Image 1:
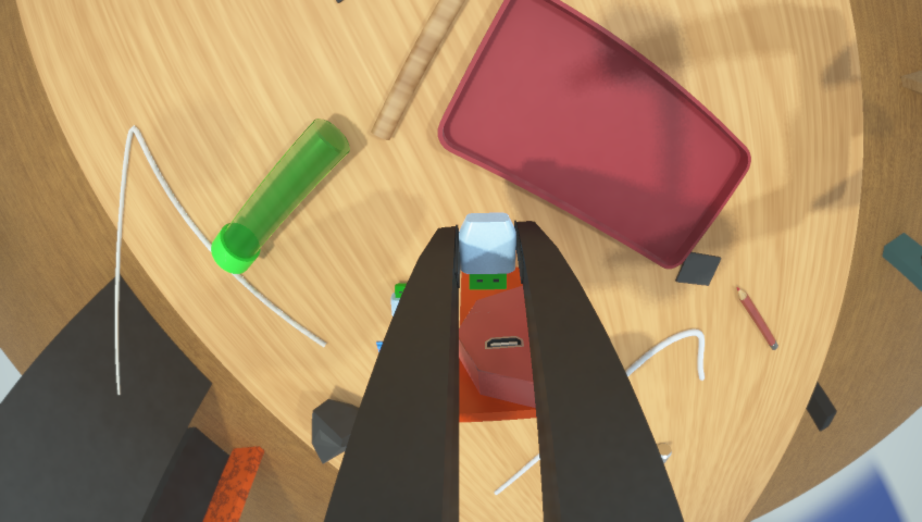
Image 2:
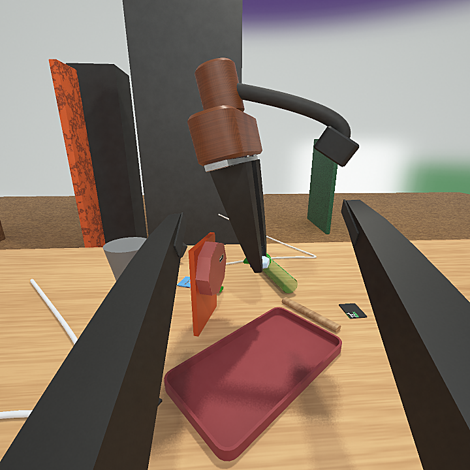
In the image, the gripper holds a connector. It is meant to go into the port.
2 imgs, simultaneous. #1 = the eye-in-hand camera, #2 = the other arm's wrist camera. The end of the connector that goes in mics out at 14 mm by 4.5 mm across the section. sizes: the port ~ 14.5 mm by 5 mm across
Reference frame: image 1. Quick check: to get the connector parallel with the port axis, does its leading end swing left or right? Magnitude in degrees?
right, 3 degrees
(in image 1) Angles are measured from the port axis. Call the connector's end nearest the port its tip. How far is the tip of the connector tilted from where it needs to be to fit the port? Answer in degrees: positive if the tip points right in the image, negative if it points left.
-3°
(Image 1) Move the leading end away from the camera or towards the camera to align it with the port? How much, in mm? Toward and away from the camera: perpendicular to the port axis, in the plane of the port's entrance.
towards, 1.5 mm
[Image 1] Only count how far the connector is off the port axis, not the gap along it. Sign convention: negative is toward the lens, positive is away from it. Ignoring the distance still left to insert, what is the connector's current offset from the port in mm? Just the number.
1.5
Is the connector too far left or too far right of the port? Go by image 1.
left
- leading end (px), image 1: (487, 286)
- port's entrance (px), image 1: (504, 342)
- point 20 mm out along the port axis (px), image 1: (502, 305)
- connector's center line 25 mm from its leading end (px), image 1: (487, 227)
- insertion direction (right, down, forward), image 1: [0.11, 0.85, 0.52]
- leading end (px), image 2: (244, 260)
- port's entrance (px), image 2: (221, 258)
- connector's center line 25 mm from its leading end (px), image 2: (265, 262)
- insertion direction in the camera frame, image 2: [-0.97, -0.08, 0.24]
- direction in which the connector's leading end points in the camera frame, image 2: [-0.95, -0.10, 0.30]
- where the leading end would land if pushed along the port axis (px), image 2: (222, 257)
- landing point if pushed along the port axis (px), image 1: (491, 340)
